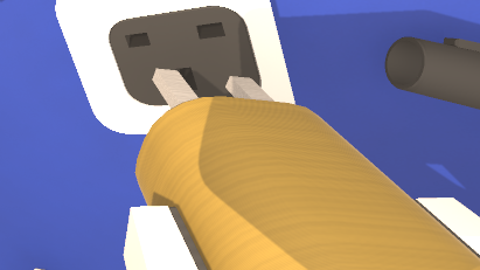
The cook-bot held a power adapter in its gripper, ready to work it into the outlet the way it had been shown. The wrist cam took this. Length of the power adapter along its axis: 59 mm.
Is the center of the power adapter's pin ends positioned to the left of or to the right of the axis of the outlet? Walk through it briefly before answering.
Tip at x=190, y=103, outlet at x=180, y=60
Gap along the axis ≈ 15.6 mm
Pushed straight in, it lands at x=186, y=72
Its miss has a component of 4.7 px right
Scale that way ≈ 3.37 px/mm
Offset = 4.7 / 3.37 = 1.4 mm
Answer: Right

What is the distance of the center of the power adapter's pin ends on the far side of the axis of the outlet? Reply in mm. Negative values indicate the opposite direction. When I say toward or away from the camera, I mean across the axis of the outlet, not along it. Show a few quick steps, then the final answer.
Tip at x=190, y=103, outlet at x=180, y=60
Gap along the axis ≈ 15.6 mm
Pushed straight in, it lands at x=186, y=72
Its miss has a component of 11.6 px to the far side
Scale that way ≈ 2.58 px/mm
Offset = 11.6 / 2.58 = 4.5 mm
Answer: 4.5

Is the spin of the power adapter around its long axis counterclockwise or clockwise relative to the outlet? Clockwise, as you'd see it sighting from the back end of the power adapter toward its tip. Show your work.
Across its tip, its midline runs from x=144, y=99 to x=235, y=108
Matched to the outlet, that would run from x=144, y=118 to x=237, y=88
So it's rolled about 31° clockwise
Answer: Clockwise

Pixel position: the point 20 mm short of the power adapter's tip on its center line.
x=232, y=161

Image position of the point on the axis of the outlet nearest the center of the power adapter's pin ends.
x=183, y=91
